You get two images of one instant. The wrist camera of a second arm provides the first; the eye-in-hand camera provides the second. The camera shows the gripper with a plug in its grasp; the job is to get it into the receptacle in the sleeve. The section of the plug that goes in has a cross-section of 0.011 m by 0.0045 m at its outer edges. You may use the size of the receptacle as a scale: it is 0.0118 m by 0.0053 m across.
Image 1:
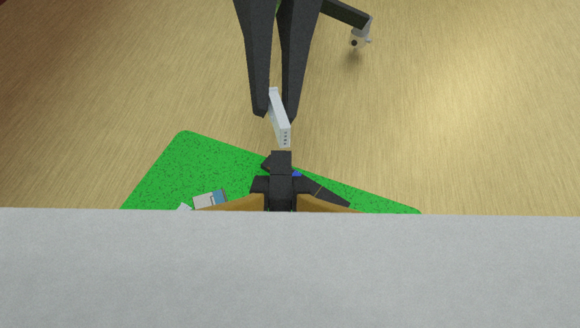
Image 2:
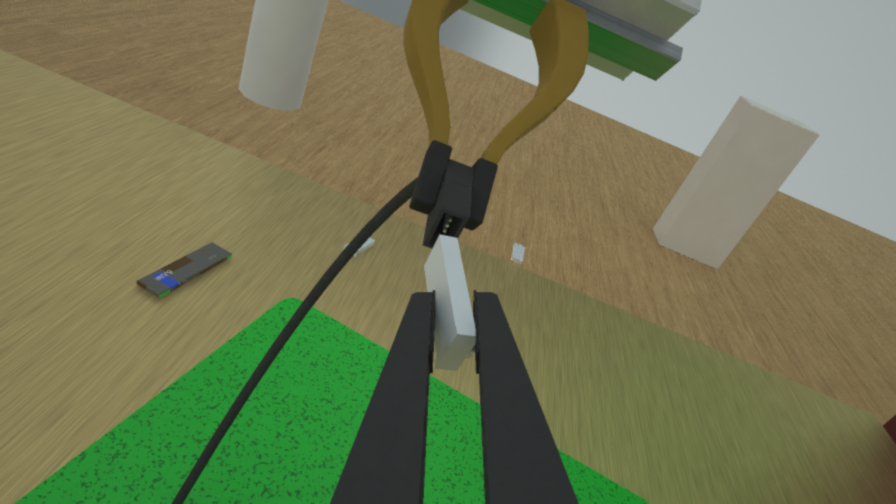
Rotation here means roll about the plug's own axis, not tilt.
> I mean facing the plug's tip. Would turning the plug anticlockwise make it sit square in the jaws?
No
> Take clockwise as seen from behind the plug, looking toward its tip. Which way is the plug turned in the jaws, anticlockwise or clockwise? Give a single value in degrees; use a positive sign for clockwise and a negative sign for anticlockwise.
22
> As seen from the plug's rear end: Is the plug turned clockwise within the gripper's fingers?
Yes
